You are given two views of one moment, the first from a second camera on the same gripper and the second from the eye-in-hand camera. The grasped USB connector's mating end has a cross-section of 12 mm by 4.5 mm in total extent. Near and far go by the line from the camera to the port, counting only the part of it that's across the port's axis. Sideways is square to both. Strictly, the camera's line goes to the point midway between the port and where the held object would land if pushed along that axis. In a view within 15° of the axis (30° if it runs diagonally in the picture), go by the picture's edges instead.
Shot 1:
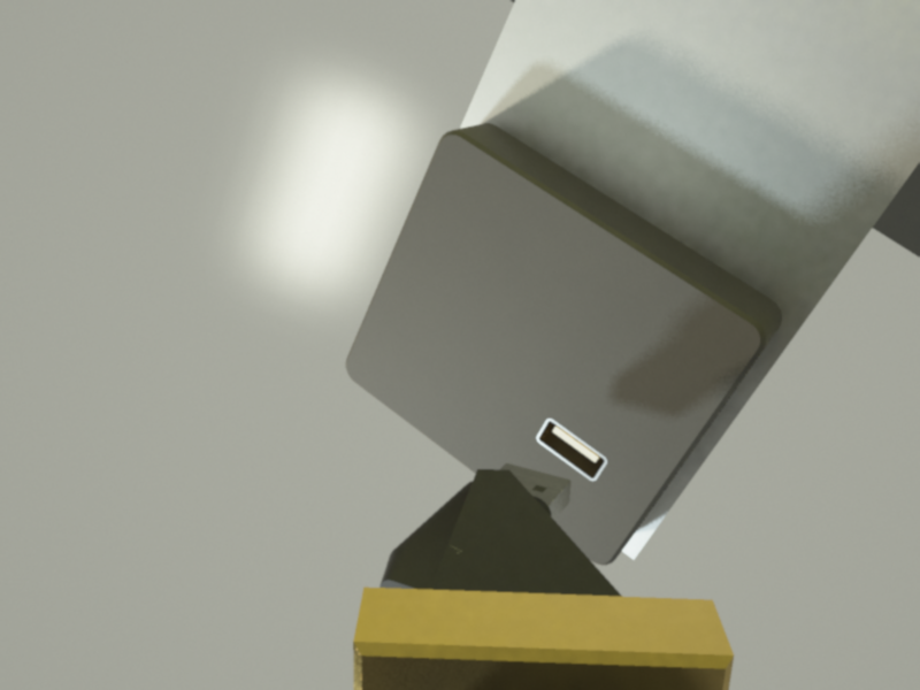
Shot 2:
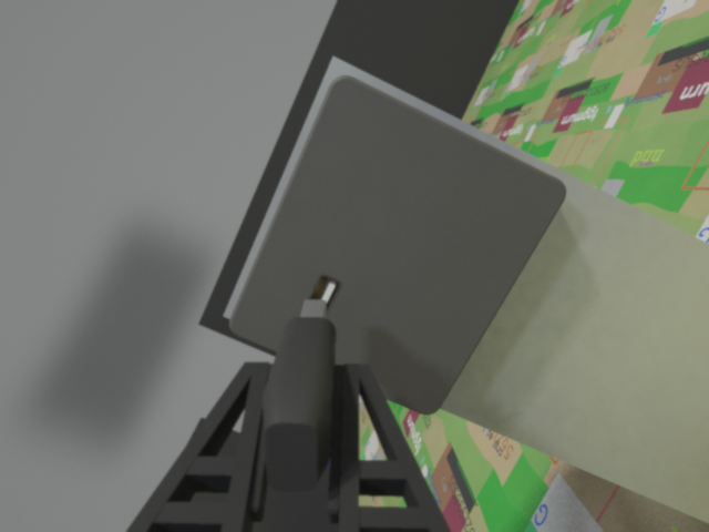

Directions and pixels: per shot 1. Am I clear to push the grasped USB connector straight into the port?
No. Twist the grasped USB connector 24° clockwise, as seen from its rear end. Then slide it straight in.
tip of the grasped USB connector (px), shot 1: (537,482)
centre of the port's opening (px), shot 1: (571,449)
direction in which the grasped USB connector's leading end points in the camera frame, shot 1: [0.46, -0.29, 0.84]
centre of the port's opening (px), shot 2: (320,301)
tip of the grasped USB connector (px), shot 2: (315,326)
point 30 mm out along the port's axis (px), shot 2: (308,360)
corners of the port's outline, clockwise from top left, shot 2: (321,274), (340,282), (319,326), (300,318)
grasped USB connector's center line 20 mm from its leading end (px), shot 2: (306,375)
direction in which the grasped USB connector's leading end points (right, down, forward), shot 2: [0.02, -0.31, 0.95]
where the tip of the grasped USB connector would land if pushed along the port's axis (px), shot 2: (320,301)
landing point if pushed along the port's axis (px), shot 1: (571,449)

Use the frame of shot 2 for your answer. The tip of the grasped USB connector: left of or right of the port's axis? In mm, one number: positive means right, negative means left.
0.0

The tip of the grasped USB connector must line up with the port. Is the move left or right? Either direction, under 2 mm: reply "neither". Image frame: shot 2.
neither
